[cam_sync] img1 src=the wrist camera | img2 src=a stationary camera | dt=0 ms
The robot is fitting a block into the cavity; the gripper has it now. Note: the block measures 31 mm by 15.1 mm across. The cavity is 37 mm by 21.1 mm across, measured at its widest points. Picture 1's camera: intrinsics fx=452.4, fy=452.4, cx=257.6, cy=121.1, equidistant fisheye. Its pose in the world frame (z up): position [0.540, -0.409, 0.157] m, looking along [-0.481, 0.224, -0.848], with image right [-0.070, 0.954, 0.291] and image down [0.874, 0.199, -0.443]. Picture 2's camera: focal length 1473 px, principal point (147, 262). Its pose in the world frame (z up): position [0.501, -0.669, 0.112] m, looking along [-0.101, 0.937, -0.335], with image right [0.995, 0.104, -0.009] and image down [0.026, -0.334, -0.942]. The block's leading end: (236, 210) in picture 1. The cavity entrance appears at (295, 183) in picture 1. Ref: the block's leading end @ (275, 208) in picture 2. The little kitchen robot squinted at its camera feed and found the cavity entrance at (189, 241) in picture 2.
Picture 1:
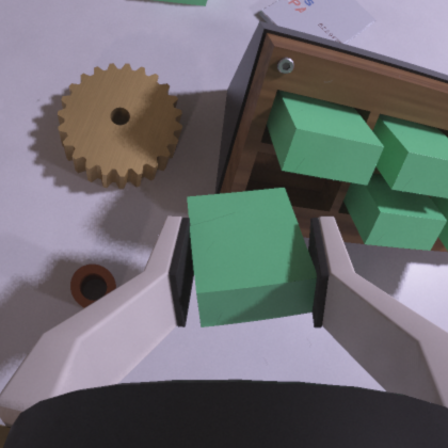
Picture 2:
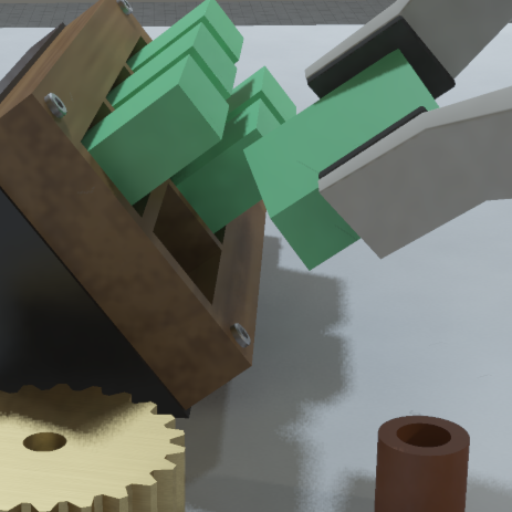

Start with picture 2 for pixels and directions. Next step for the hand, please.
Swing the block's tail end 2.3 degrees toward the top of the picture and 5.0 degrees nearer to the camera, pivoting on its leading end. Roll it 15.9 degrees clockwise, as seen from its tail end. Shift the block 4.9 mm toward the top of the picture and 25.7 mm further from the camera. Then guide it straight in.

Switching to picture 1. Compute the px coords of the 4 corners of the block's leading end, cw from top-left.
(186, 196), (284, 187), (282, 222), (190, 232)

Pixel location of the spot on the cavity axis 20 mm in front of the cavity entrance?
(306, 213)

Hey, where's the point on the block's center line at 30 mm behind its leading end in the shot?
(252, 280)

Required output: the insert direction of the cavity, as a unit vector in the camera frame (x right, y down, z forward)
[-0.12, -0.42, 0.90]

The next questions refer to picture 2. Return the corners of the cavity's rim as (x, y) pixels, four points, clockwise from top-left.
(168, 182), (221, 250), (212, 305), (152, 231)

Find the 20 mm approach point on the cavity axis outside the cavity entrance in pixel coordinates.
(259, 191)

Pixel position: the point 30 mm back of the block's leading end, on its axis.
(399, 128)

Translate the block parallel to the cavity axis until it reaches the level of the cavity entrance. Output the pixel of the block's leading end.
(176, 277)

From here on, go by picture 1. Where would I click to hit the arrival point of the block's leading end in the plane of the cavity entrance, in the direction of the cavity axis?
(230, 169)

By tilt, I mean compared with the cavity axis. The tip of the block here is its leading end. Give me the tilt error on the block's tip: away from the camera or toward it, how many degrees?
Toward the camera, 5.0°

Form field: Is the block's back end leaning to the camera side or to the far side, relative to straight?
The back end leans 5.0° to the far side.
